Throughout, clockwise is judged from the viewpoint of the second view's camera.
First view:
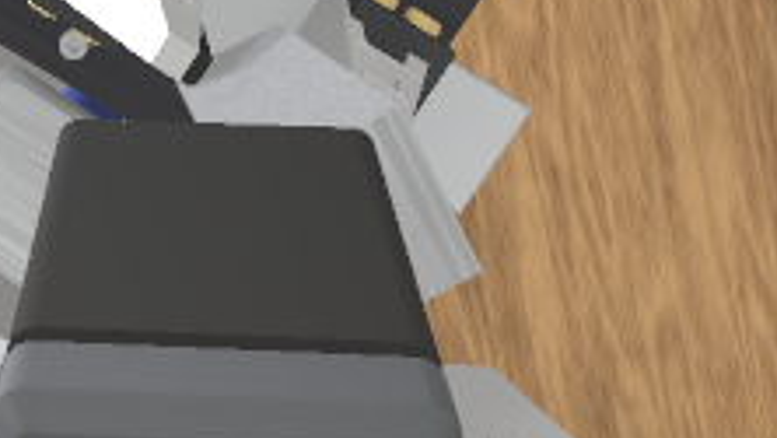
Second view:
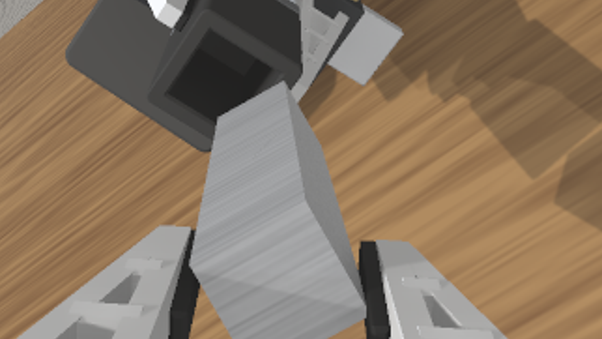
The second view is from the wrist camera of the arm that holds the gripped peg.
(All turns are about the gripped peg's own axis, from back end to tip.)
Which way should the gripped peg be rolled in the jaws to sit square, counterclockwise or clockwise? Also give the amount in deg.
32° clockwise
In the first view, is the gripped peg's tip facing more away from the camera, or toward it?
toward
